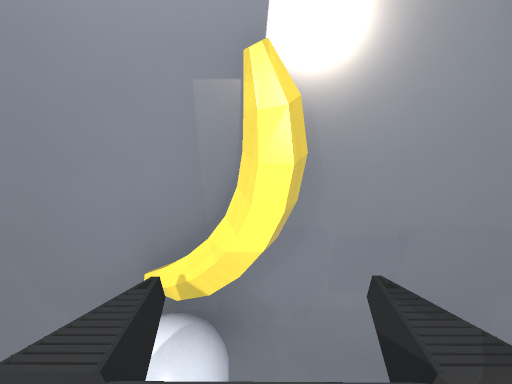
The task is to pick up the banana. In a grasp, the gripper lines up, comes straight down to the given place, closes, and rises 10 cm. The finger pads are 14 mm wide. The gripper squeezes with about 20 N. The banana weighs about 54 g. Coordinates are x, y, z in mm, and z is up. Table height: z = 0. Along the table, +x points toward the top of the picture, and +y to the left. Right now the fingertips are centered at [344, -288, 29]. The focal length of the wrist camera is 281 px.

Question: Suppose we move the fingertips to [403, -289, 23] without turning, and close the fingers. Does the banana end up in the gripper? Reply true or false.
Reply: false
